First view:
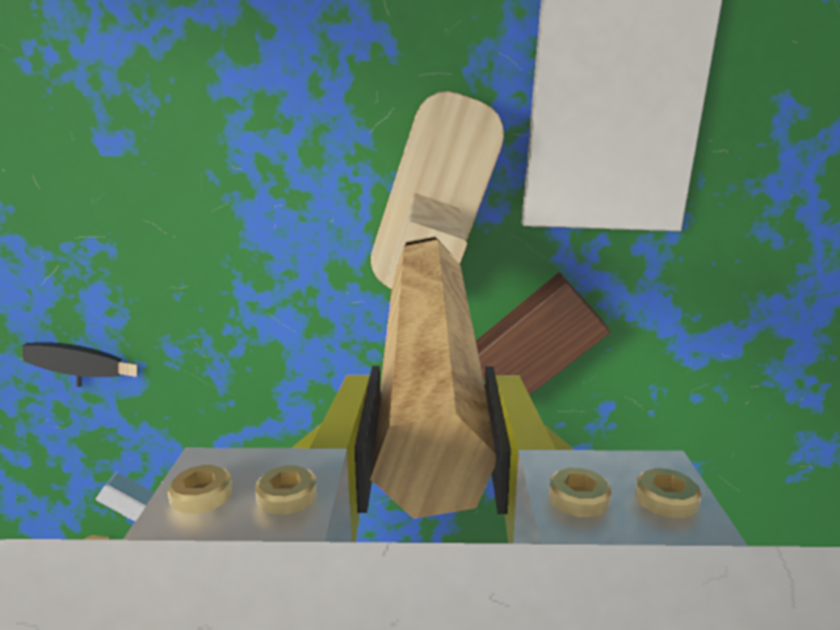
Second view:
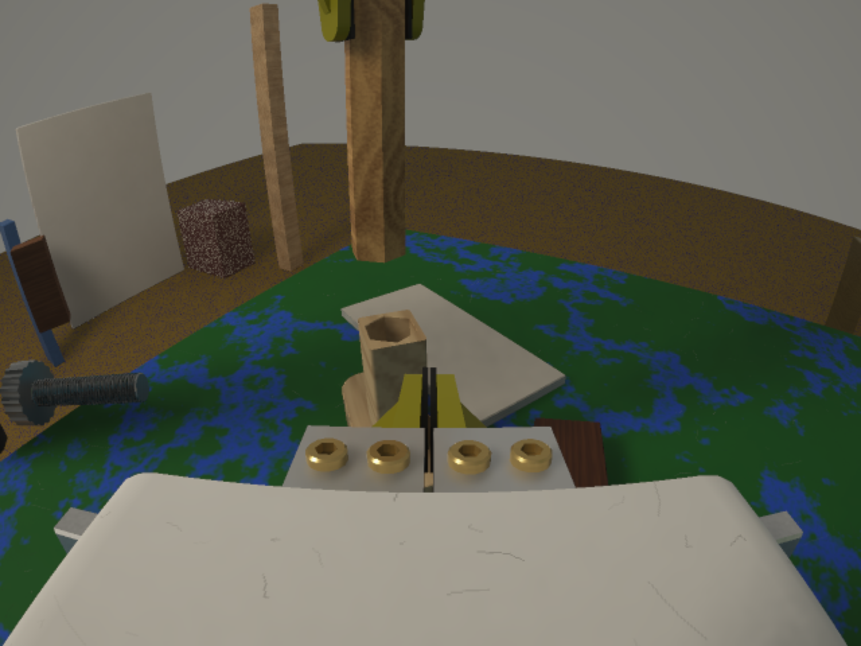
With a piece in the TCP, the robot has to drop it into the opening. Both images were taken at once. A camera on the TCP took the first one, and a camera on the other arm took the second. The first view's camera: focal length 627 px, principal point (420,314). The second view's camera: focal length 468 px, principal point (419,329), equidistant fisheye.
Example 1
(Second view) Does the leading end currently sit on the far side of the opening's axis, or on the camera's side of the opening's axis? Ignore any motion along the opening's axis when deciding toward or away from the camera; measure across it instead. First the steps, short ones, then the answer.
The second view: leading end at (378,252), opening at (390,328)
The first view: leading end at (426,271), opening at (425,264)
Let g be the gap along the axis, d the offset away from the second view's camera, and s the offset to the right in the second view
s ≈ -2.3 mm
In the second view it looks 24.5 mm out along the axis: 0.86 g + 0.51 d = 24.5
In the first view it looks 1.9 mm out along the axis: 0.28 g - 0.85 d + 0.44 s = 1.9
Solving: g = 25.5 mm, d = 5.0 mm
Final answer: Far side
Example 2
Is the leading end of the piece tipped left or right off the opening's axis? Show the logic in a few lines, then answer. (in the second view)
Leading end at (378,252)
50 mm back along its center line: (374,93)
If it were straight, that would be at (368,93)
The difference has a component of 5.9 px right
At about 3.5 px/mm, that's 5.9 / 3.5 = 1.7 mm
Its tail end leans asin(1.7 / 50) = 2° that way, so its leading end points left
Final answer: Left
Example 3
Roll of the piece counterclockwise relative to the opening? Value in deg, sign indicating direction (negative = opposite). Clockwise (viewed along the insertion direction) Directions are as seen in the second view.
0
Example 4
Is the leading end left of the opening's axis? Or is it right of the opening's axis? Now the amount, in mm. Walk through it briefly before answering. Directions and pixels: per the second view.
Leading end at (378,252), opening at (390,328)
Gap along the axis ≈ 25.5 mm
Pushed straight in, it lands at (383,321)
Its miss has a component of 6.6 px left
Scale that way ≈ 2.94 px/mm
Offset = 6.6 / 2.94 = 2.2 mm
Final answer: Left, 2.2 mm
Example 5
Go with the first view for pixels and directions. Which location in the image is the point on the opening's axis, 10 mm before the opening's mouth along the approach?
(425,273)
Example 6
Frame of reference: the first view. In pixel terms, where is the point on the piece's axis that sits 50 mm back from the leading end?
(429,353)
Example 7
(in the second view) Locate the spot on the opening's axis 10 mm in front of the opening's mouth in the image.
(388,301)
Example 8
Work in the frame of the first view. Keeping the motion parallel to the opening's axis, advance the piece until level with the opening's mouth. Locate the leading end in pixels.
(427,246)
